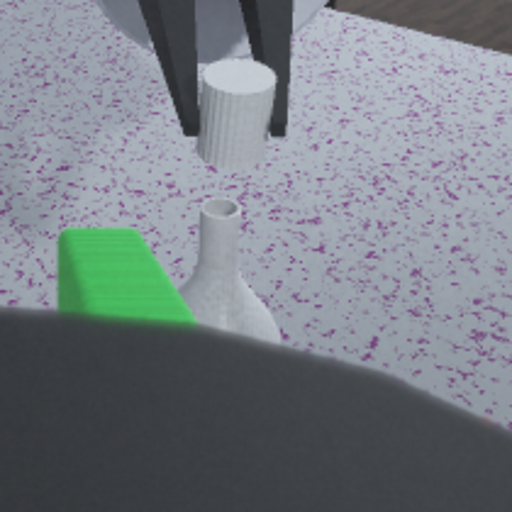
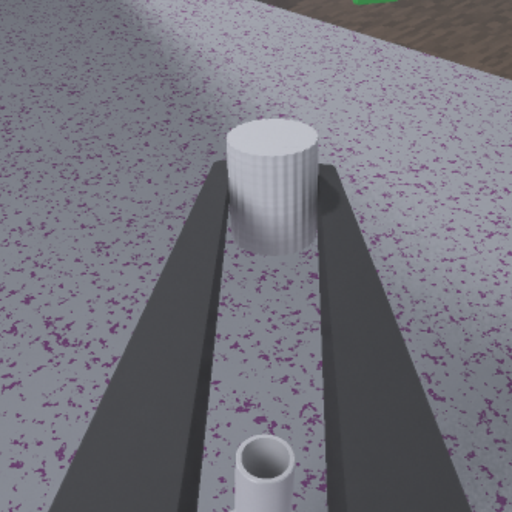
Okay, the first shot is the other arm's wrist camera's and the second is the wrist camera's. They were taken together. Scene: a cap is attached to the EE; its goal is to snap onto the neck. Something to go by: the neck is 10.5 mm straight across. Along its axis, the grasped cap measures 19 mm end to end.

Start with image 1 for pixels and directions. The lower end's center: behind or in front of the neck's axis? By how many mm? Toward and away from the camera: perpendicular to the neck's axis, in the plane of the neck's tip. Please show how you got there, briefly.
Image 1: lower end at (230, 150), neck at (220, 207)
Image 2: lower end at (274, 232), neck at (265, 457)
Let g be the gap along the axis, d the offset away from image 1's camera, and s the offset to the right in image 1
s ≈ 1.6 mm
In image 1 it looks 12.8 mm out along the axis: 0.85 g + 0.52 d = 12.8
In image 2 it looks 38.5 mm out along the axis: 0.61 g - 0.79 d + 0.05 s = 38.5
Solving: g = 30.4 mm, d = -25.1 mm
So: 25.1 mm in front
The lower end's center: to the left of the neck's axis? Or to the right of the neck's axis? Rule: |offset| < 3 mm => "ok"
ok
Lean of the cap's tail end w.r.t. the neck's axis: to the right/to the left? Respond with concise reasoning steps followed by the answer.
Lower end at (230, 150)
10 mm back along its center line: (234, 112)
If it were straight, that would be at (232, 110)
The difference has a component of 2.4 px to the right
At about 4.69 px/mm, that's 2.4 / 4.69 = 0.5 mm
Its tail end leans asin(0.5 / 10) = 3° that way, so its lower end points to the left
So: right
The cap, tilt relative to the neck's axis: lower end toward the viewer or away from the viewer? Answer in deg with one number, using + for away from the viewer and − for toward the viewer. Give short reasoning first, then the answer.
If it were straight, the cap would be seen about 62° from end-on
It's seen about 58° from end-on
Its tail end leans 62 - 58 = 4° toward the viewer, so its lower end points away from the viewer
So: 4
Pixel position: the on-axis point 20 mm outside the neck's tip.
(223, 138)
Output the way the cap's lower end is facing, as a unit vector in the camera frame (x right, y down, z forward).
[0.03, 0.81, 0.59]
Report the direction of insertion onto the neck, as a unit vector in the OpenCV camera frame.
[0.07, 0.85, 0.52]
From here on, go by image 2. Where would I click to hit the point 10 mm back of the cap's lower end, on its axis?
(273, 183)
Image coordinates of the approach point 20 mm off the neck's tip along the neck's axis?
(268, 377)
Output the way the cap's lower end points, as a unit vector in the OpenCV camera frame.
[0.03, 0.87, 0.49]
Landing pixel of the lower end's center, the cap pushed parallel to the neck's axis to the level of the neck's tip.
(269, 354)
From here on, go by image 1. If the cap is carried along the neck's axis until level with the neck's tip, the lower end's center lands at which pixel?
(224, 262)
